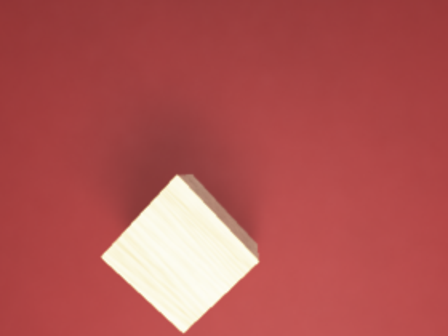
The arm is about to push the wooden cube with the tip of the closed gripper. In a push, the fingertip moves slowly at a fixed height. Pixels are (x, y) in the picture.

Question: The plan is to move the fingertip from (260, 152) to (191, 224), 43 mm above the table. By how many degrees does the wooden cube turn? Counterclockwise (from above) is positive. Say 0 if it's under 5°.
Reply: 20
